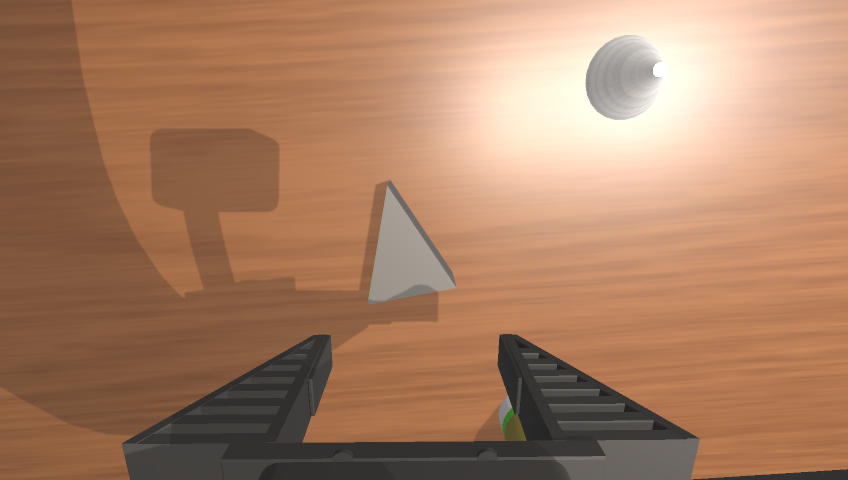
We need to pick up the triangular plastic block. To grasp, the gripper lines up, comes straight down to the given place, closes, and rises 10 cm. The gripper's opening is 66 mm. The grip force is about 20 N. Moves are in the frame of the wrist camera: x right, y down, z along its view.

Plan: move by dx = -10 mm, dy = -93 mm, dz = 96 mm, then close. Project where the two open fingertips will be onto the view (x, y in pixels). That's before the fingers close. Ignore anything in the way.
(352, 163) and (455, 164)

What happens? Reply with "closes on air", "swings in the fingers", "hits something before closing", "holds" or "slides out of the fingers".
closes on air

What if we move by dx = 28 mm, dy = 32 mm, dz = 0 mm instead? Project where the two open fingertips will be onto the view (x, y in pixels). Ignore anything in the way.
(403, 431) and (569, 429)

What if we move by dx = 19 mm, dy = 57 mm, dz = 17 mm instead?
(383, 469) and (533, 467)

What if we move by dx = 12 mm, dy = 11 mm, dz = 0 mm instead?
(363, 377) and (529, 376)

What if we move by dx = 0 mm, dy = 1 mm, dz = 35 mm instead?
(348, 331) and (484, 331)

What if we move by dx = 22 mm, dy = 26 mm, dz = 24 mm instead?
(391, 392) and (535, 391)

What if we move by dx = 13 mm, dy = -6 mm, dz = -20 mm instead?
(356, 349) and (547, 348)

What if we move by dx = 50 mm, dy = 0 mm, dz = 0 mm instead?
(457, 350) and (623, 349)

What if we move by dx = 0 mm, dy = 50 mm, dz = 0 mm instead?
(331, 476) and (498, 474)
